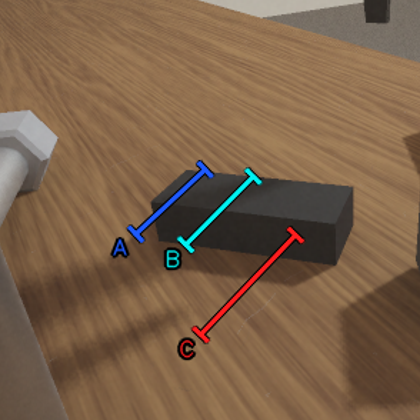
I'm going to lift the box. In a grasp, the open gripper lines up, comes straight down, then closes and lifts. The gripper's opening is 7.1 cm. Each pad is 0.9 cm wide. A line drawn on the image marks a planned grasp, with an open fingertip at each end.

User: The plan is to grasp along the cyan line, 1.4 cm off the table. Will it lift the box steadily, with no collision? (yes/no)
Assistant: yes
